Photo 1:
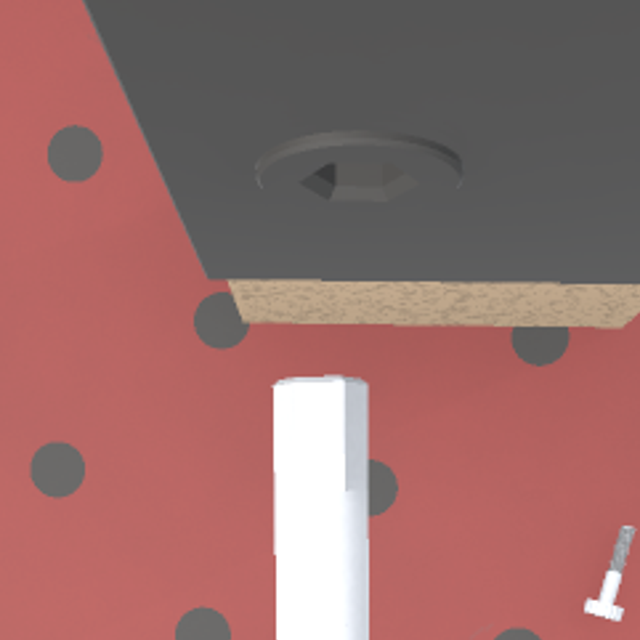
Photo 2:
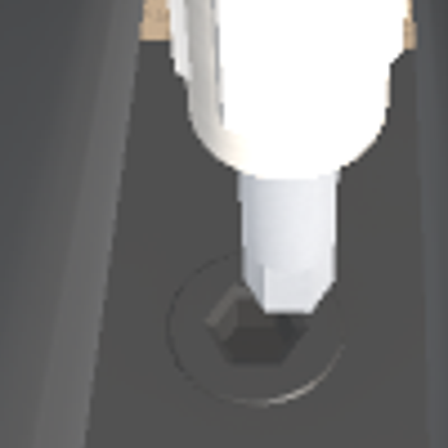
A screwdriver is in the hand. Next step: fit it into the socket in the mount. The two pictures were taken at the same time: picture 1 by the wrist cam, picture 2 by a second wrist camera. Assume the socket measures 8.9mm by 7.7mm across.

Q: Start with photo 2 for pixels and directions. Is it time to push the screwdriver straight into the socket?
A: Not yet. Tilt the screwdriver's back end 2 degrees right and 5 degrees closer to the camera, pivoting on its tip. Shift the screwdriver 3.1 mm left and 2.3 mm farther from the camera. Then push it straight in.

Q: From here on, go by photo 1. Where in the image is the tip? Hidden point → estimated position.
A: [320, 379]

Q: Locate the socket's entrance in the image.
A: [359, 183]

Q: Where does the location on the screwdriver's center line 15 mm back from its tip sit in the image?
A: [321, 544]

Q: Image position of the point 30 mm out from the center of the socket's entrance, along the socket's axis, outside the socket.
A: [350, 509]

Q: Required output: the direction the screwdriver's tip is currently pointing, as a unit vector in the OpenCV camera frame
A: [-0.02, -0.99, -0.13]

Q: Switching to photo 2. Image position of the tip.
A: [289, 282]

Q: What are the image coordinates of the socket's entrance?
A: [255, 325]

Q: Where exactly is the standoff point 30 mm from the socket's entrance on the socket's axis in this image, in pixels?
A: [260, 213]

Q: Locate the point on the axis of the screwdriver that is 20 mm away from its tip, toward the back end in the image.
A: [288, 180]

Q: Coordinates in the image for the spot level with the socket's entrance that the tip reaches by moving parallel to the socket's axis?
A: [283, 345]

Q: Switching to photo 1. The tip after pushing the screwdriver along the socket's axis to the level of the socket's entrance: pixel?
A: [325, 173]

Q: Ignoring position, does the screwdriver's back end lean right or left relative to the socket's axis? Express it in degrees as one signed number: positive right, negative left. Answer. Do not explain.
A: 2

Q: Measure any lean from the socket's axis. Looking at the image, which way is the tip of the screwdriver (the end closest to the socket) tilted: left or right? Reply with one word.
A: left
